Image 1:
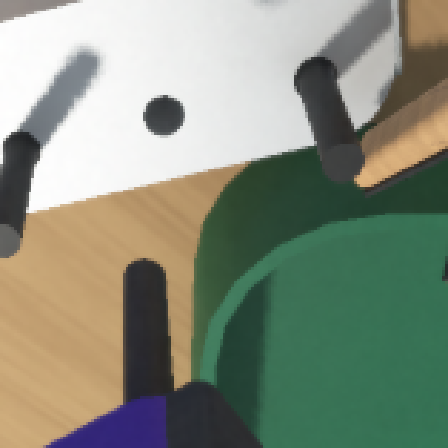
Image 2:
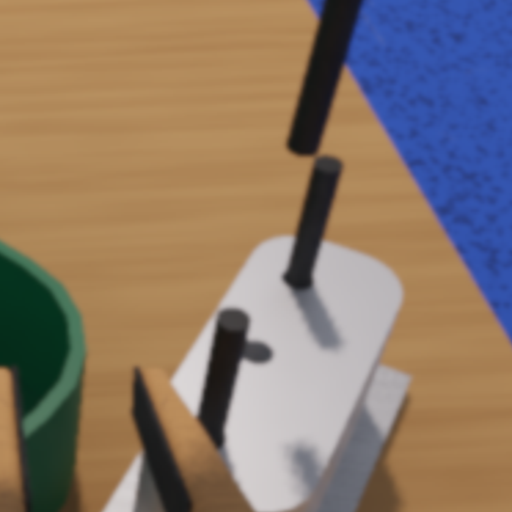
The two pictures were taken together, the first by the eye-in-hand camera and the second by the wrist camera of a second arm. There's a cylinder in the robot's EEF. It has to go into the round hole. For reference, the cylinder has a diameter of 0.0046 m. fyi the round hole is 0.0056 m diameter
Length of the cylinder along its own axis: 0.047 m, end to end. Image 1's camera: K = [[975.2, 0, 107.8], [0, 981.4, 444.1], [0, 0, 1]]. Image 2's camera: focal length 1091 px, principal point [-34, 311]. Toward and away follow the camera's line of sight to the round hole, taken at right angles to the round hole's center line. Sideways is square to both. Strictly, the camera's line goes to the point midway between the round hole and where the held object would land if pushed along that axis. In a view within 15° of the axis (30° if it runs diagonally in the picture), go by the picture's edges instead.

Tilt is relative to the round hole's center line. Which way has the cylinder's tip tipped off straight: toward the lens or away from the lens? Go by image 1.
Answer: Away from the lens, by 2°.
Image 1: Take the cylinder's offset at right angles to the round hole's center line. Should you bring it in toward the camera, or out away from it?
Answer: In toward the camera
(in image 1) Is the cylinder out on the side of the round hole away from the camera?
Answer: Yes
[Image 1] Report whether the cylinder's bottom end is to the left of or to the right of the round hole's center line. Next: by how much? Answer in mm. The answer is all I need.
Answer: 2.6 mm left
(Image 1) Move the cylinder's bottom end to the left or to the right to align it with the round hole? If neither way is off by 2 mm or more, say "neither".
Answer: Right
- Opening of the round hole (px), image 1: [164, 116]
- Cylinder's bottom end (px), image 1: [144, 278]
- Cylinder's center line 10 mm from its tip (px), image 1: [146, 329]
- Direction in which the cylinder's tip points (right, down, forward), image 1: [0.01, -0.63, 0.78]
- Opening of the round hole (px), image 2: [256, 352]
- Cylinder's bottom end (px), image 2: [302, 146]
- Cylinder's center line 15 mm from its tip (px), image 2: [328, 53]
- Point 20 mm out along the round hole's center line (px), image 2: [279, 257]
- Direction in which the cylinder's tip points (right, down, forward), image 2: [0.00, 0.69, 0.72]
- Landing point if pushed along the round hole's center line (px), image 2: [256, 338]
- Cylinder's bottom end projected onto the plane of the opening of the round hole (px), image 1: [144, 128]
